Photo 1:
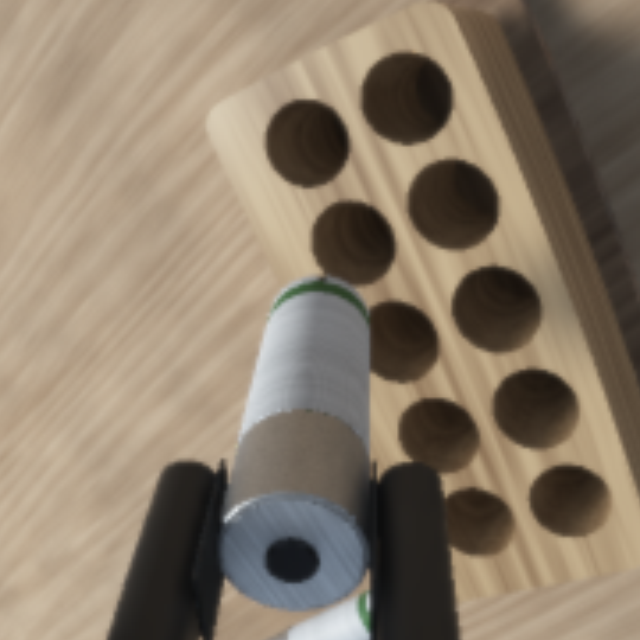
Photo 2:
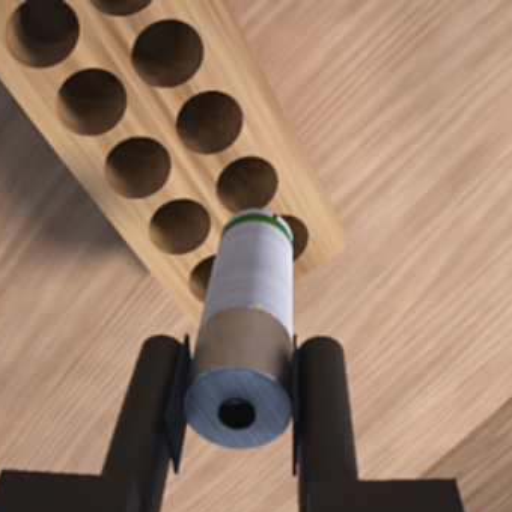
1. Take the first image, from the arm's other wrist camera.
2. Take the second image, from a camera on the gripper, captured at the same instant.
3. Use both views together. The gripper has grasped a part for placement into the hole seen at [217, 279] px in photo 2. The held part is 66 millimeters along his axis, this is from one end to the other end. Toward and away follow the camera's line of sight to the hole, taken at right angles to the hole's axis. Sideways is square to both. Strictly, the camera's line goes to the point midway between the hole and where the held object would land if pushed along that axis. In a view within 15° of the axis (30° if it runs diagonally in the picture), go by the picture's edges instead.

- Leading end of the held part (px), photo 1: (319, 321)
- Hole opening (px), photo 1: (406, 98)
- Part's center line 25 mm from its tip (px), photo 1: (311, 388)
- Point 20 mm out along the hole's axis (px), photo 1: (376, 105)
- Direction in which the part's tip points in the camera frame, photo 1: [-0.02, -0.60, 0.80]
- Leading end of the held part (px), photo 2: (256, 241)
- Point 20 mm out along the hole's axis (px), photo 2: (231, 312)
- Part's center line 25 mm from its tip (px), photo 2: (250, 289)
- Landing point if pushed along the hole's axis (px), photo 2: (220, 178)
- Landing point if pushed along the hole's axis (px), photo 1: (388, 263)
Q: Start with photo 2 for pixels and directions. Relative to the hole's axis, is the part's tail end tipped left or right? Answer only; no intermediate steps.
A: Left
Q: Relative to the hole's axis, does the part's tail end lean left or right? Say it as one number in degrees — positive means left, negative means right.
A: 16
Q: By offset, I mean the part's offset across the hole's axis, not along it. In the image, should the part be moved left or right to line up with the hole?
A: Left
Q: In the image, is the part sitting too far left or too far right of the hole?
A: Right
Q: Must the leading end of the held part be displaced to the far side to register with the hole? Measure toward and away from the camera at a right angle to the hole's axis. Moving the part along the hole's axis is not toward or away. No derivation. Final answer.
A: Yes
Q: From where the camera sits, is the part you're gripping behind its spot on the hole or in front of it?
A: In front
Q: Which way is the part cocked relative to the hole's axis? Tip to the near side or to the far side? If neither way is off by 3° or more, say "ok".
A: Far side
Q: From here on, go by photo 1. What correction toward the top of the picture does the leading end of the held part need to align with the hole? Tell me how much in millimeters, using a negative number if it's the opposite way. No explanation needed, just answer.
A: 30.1
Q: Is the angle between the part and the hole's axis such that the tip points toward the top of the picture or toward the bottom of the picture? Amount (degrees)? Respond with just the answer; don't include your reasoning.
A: 14° up
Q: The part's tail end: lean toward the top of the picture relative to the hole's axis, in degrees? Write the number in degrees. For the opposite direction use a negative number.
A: -14
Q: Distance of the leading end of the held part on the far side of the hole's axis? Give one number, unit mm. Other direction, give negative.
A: 22.4
